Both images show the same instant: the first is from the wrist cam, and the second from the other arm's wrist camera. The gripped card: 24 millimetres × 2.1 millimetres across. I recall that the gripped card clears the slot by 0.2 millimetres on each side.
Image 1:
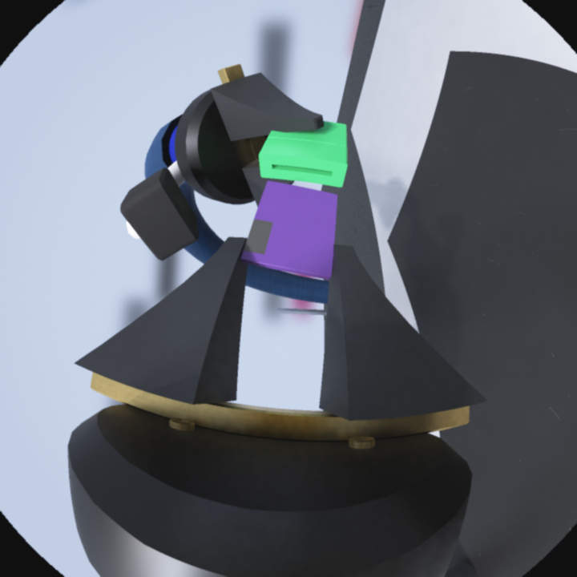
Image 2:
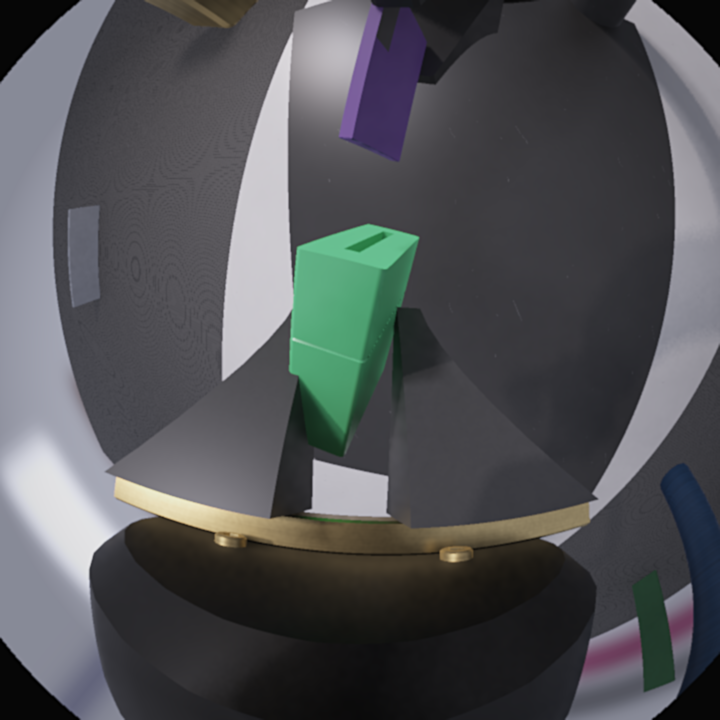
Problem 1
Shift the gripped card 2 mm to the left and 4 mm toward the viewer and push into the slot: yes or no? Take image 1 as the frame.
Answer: No. That move goes the wrong way. Turn the gripped card 5° anticlockwise, as seen from its tail end. Move the gripped card 2 mm to the left and 4 mm away from the viewer. Then push it straight in.

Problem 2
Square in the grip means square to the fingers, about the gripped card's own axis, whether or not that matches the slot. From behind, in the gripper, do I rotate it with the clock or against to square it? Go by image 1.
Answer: against

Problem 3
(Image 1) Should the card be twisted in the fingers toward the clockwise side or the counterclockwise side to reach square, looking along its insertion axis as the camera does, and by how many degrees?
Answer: the counterclockwise side, 5 degrees

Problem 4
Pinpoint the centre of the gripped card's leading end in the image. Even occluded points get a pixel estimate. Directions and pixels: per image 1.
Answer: [302, 188]

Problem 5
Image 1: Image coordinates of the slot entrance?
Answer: [301, 169]

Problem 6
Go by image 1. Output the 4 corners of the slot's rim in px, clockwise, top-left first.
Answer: [271, 164], [332, 171], [331, 176], [272, 169]

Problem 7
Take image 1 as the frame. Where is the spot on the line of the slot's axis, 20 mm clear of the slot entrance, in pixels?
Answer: [294, 203]

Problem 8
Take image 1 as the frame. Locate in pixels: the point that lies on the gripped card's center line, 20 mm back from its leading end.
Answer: [292, 233]

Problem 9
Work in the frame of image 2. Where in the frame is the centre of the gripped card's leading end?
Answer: [375, 151]

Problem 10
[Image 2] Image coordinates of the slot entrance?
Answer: [374, 239]

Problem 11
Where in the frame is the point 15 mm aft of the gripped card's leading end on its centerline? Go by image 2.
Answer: [391, 80]

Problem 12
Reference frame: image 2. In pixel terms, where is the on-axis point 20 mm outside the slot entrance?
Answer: [397, 132]

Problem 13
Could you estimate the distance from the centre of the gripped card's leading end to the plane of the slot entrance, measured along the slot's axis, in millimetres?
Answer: 16

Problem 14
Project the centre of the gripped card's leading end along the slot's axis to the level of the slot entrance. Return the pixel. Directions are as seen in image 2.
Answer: [358, 233]

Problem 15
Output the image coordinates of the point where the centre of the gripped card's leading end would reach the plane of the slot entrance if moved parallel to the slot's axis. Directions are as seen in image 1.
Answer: [307, 163]

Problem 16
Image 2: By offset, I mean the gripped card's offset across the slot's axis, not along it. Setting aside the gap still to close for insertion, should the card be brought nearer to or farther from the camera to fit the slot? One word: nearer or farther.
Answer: nearer

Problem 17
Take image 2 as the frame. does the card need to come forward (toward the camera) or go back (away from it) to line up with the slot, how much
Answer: forward, 3 mm
